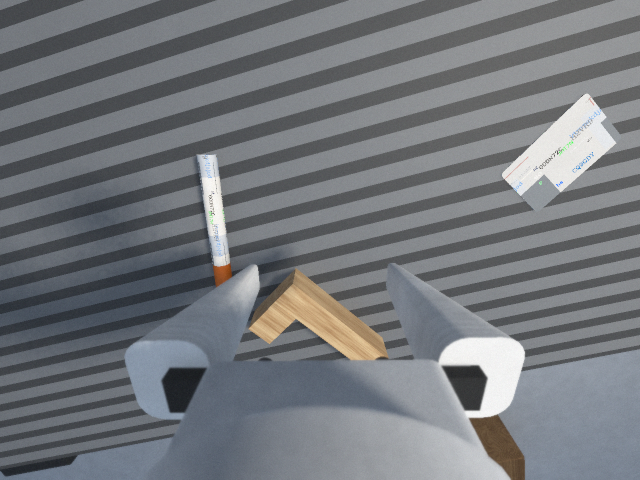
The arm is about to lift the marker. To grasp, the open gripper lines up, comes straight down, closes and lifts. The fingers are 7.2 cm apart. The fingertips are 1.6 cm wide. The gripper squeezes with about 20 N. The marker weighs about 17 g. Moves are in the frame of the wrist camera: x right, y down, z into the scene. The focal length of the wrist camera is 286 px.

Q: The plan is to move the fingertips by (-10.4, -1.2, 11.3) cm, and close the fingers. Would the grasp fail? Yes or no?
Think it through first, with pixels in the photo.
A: Open fingertips: (176, 249) and (250, 248)
Their height above the table: 0.5 cm
Way in: clear.
The fingers overlap it by 1.1 cm from their tips.
Width at the pads: 1.6 cm
Once gripped, the pads press on it head-on.
Weight: about 17 g
Center of mass: (217, 233), 1.7 cm horizontally from the middle of where it's gripped
The pads can hold that.
Answer: No
